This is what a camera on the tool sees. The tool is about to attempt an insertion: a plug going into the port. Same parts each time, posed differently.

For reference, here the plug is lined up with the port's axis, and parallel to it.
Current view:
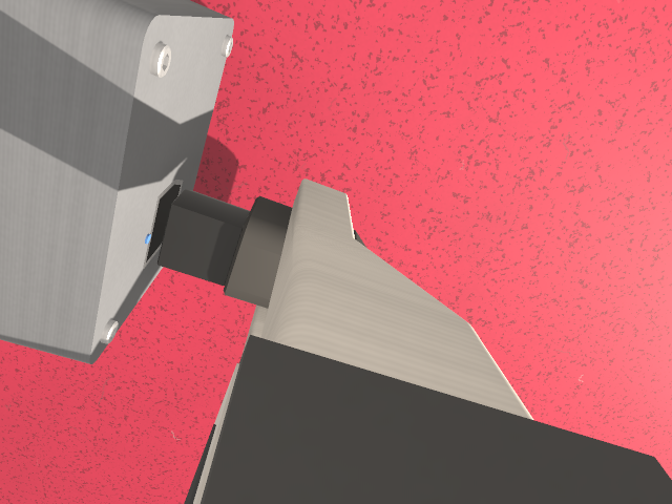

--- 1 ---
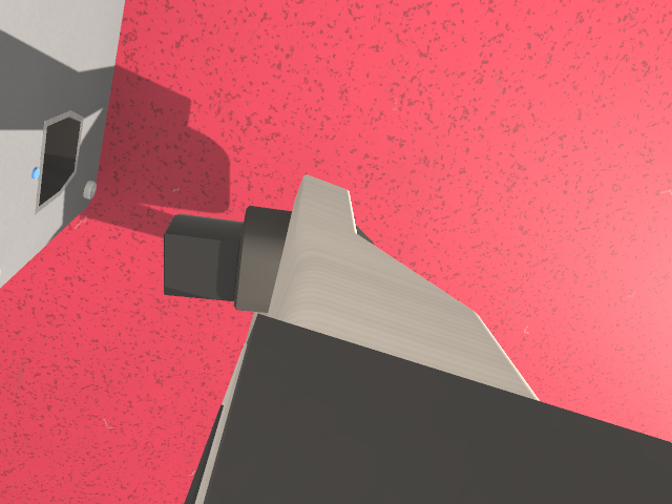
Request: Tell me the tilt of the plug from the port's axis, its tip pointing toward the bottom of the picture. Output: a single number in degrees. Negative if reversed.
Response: 9
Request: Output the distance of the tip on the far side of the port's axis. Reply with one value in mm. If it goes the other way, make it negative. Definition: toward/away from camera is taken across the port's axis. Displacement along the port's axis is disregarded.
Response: 6
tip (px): (171, 248)
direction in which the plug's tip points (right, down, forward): [-0.98, -0.12, -0.18]

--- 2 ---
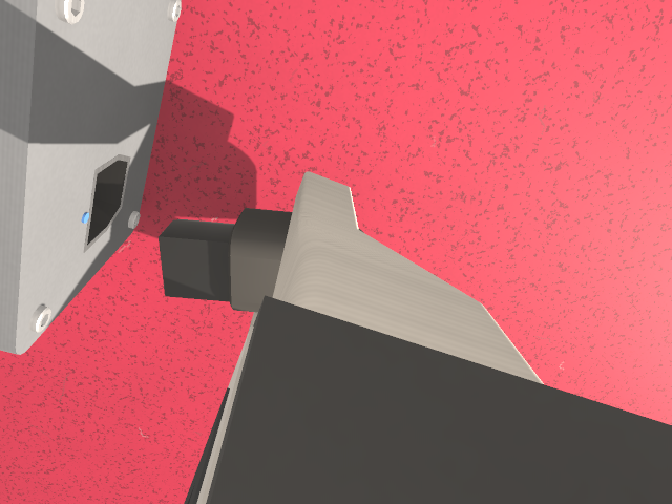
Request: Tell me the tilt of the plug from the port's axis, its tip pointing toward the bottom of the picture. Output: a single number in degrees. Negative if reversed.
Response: 13
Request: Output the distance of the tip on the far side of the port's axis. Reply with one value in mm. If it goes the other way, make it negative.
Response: 10
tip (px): (172, 252)
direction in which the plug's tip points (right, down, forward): [-1.00, -0.09, -0.03]

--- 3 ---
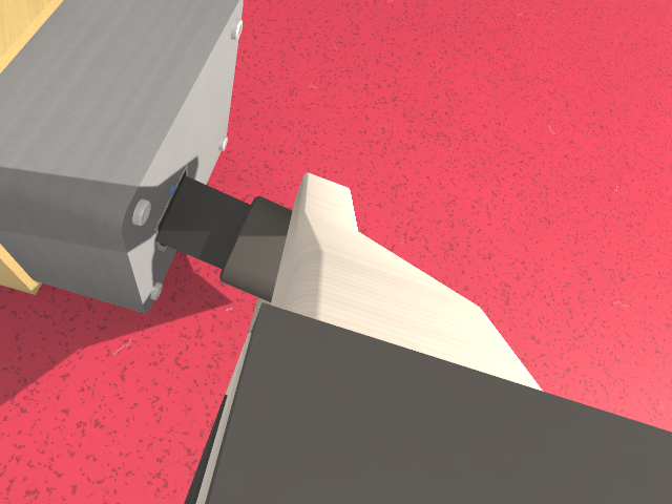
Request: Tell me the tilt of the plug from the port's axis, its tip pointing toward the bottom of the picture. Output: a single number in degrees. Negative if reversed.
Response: -5
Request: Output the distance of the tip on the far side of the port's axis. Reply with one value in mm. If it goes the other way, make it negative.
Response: -2
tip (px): (177, 210)
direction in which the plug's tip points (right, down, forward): [-0.91, -0.40, -0.11]

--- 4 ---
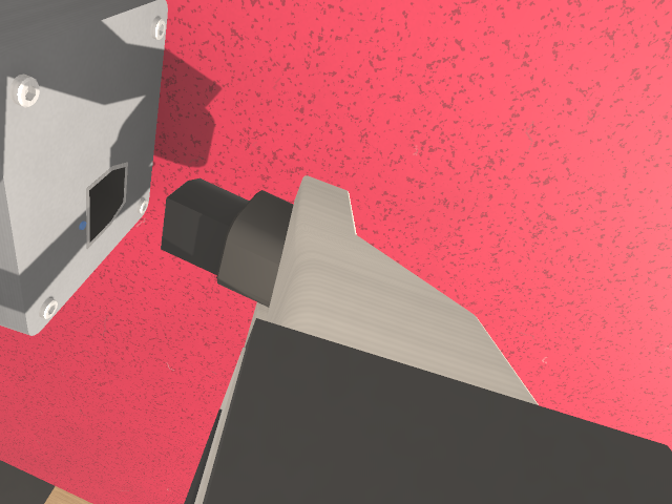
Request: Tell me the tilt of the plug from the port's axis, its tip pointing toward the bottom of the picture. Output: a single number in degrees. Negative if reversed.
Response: -4
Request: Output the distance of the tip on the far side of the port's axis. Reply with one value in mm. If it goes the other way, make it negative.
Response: -4
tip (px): (180, 209)
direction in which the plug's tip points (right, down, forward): [-0.91, -0.42, 0.01]

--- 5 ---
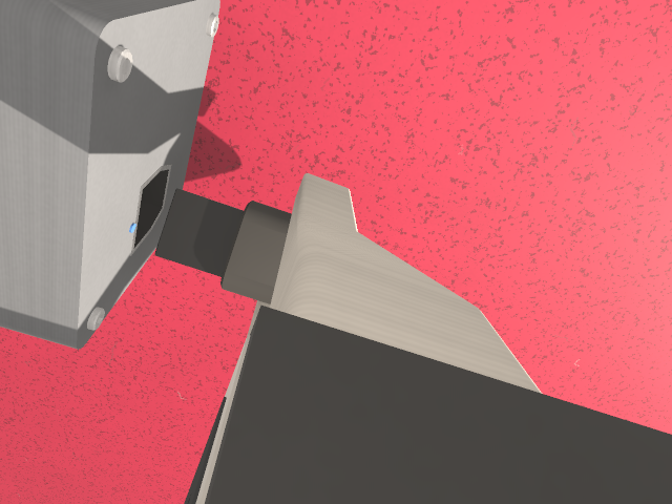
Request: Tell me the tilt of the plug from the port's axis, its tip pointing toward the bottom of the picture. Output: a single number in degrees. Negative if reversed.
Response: 1
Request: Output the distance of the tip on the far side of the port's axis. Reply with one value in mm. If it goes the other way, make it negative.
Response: 1
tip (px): (174, 222)
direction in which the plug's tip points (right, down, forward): [-0.94, -0.32, -0.08]

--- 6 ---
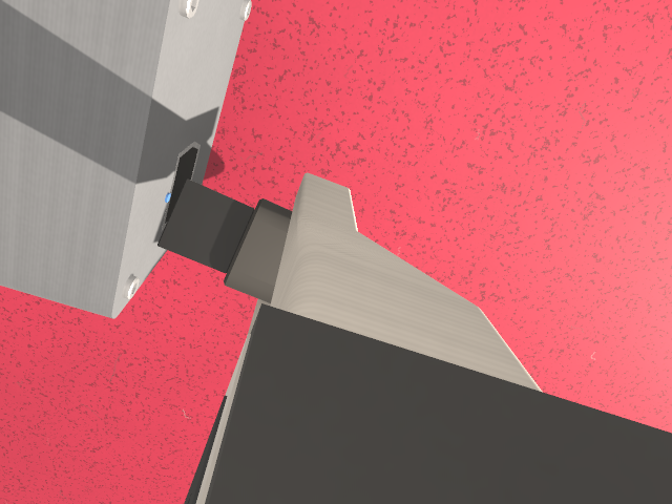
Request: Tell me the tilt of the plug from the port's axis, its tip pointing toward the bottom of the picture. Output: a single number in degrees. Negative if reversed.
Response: -4
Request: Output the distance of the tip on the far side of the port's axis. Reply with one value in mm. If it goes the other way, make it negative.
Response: -1
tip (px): (177, 211)
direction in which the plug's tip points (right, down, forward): [-0.90, -0.39, -0.21]
